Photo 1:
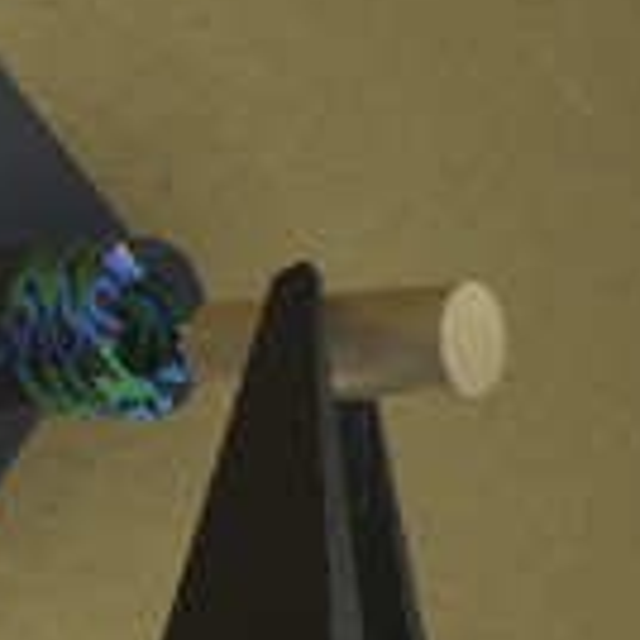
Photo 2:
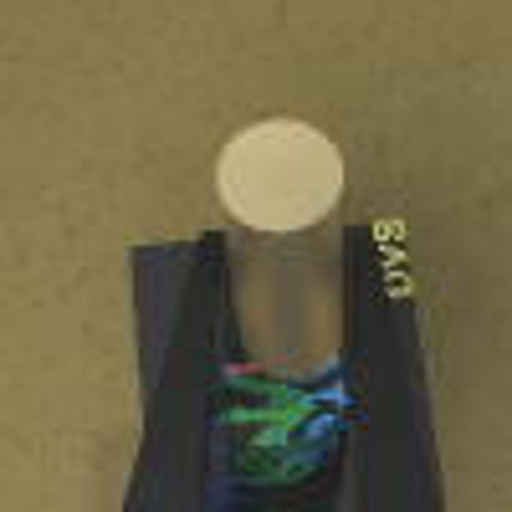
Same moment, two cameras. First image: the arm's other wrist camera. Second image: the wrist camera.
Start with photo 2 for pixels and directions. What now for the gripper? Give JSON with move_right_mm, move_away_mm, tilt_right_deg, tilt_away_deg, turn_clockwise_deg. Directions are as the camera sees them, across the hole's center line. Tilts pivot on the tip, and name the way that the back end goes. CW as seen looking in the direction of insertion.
{"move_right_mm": -3.2, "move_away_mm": 0.3, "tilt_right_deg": 3, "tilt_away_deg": 0, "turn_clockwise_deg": 0}
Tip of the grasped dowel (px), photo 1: (218, 350)
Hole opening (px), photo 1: (148, 327)
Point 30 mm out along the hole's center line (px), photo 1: (354, 325)
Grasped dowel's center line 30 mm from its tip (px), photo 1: (433, 340)
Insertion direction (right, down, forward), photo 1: [-0.78, -0.02, 0.62]
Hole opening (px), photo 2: (263, 360)
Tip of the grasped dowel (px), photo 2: (291, 330)
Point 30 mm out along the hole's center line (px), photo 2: (262, 242)
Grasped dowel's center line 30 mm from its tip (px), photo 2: (281, 200)
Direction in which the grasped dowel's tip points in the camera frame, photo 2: [0.05, 0.40, 0.91]
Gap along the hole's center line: 9 mm
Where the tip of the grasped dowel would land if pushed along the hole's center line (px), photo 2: (290, 363)
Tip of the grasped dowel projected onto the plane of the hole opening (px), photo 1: (159, 350)

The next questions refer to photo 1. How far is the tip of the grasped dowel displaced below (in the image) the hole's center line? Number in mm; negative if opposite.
3
